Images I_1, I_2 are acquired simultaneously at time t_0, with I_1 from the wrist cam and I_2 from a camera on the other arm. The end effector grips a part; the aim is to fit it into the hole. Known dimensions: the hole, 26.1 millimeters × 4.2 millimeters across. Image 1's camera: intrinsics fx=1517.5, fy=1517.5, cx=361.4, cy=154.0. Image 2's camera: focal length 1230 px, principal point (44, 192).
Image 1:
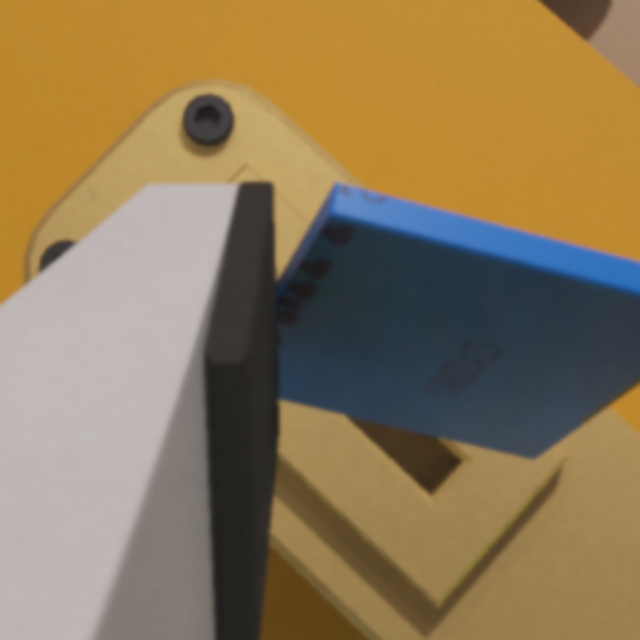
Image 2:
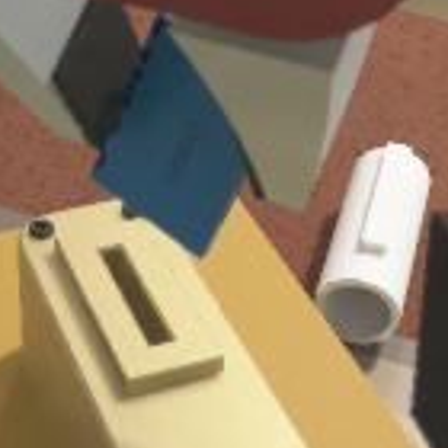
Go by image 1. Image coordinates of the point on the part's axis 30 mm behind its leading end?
(524, 263)

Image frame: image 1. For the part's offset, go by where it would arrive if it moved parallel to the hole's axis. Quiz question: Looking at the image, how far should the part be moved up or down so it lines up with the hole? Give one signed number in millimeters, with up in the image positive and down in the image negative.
+4.0 mm

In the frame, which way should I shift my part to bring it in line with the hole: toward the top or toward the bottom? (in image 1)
top

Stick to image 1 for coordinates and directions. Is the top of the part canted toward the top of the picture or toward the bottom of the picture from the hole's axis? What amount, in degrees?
Up, 13.5 degrees

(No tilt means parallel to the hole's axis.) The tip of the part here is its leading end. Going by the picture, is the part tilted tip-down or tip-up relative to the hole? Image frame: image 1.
tip-down

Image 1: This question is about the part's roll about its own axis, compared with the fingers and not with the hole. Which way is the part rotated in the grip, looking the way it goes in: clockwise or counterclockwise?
clockwise

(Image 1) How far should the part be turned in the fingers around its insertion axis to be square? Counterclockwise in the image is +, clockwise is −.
9.4°

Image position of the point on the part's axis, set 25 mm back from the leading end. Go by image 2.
(204, 88)

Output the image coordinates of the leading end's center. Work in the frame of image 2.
(145, 216)

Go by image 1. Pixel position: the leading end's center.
(383, 411)

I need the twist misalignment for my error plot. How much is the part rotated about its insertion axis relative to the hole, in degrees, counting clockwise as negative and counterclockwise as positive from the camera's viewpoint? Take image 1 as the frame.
31.7°

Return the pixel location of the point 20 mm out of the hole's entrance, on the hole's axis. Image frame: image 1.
(335, 359)

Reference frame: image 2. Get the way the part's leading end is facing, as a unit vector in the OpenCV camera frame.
[-0.32, 0.79, 0.52]

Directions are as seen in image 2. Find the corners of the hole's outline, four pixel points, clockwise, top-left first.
(98, 249), (120, 245), (173, 339), (150, 344)

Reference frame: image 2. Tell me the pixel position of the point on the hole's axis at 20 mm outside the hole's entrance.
(136, 204)

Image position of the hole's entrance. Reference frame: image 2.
(134, 292)

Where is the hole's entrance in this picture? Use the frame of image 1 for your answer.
(338, 378)

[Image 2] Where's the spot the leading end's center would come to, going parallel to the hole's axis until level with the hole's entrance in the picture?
(142, 313)

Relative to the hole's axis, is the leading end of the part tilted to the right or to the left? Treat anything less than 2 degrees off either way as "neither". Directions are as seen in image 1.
Left

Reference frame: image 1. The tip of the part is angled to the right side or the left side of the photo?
It is angled to the left side.

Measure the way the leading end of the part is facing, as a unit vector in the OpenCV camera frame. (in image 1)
[-0.26, 0.43, 0.87]

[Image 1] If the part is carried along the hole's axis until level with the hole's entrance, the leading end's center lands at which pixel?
(379, 424)

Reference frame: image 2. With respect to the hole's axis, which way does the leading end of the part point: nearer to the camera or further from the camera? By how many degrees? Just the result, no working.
Nearer, 6.1 degrees

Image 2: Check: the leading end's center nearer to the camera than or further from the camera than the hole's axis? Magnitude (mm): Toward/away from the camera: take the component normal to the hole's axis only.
Nearer, 5.2 mm

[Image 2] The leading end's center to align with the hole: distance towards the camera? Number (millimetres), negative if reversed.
-5.2
